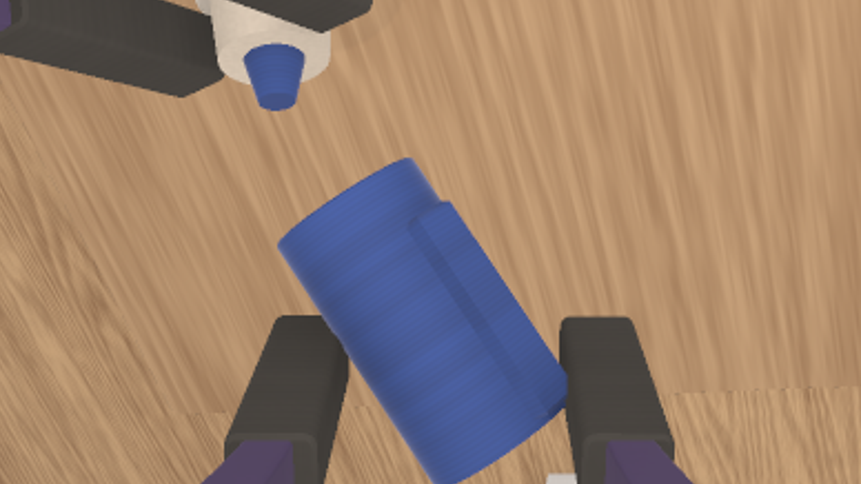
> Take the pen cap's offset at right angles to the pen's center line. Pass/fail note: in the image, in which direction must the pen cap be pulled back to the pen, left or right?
Left
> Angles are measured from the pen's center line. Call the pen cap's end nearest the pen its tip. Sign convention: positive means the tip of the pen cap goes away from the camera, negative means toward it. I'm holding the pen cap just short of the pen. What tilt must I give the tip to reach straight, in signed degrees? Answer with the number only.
16
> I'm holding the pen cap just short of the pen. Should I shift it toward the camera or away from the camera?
I should shift it away from the camera.
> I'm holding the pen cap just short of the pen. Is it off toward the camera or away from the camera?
It's off toward the camera.
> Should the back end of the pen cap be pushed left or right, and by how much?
Left, 29°
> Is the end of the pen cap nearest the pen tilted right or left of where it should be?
left
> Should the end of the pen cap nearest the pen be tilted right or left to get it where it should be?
right
